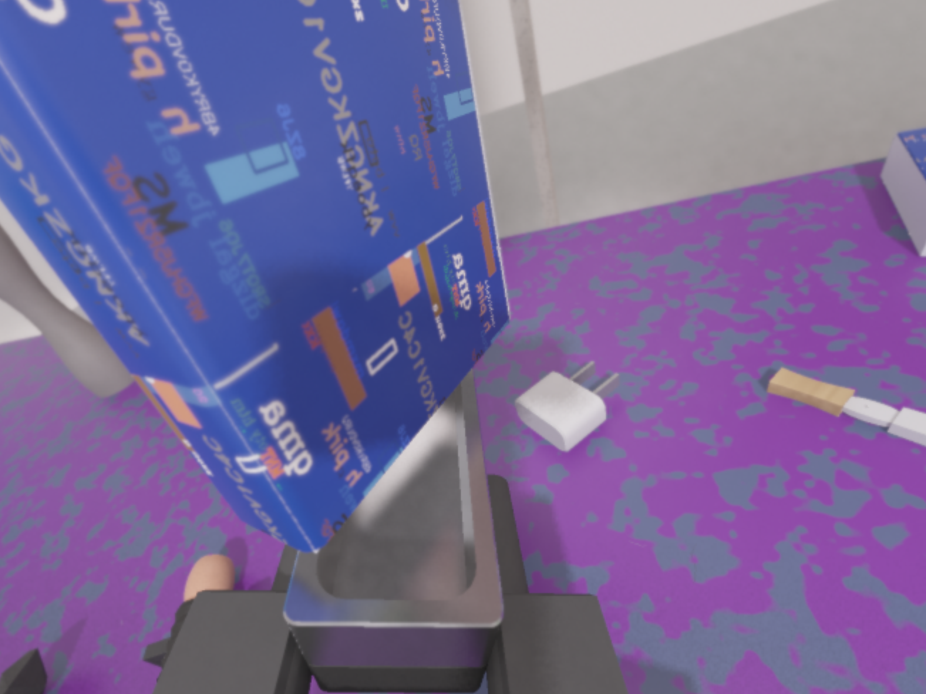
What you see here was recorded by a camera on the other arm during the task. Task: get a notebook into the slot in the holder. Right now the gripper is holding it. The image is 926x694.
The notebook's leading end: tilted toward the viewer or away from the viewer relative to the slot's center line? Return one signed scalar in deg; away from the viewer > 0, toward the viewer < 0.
-8
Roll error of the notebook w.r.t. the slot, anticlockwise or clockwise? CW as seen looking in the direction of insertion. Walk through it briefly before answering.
Across its leading end, its midline runs from (271, 536) to (476, 318)
Matched to the slot, that would run from (381, 548) to (409, 325)
So it's rolled about 31° clockwise
So: Clockwise
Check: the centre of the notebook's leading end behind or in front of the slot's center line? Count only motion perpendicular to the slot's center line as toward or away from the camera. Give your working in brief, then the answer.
Leading end at (400, 399), slot at (405, 421)
Gap along the axis ≈ 8.4 mm
Pushed straight in, it lands at (401, 425)
Its miss has a component of 3.7 px toward the viewer
Scale that way ≈ 2.94 px/mm
Offset = 3.7 / 2.94 = 1.3 mm
So: In front
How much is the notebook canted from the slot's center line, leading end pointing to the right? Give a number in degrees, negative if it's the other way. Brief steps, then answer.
Leading end at (400, 399)
50 mm back along its center line: (315, 160)
If it were straight, that would be at (392, 156)
The difference has a component of 80.7 px to the left
At about 6.34 px/mm, that's 80.7 / 6.34 = 12.7 mm
Its back end leans asin(12.7 / 50) = 15° that way, so its leading end points to the right
So: 15
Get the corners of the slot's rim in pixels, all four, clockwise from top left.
(366, 326), (456, 328), (479, 600), (309, 598)
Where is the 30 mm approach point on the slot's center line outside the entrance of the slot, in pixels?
(402, 314)
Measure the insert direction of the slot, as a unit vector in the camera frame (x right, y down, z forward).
[-0.02, 0.76, 0.65]
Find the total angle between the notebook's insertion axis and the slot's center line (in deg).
17
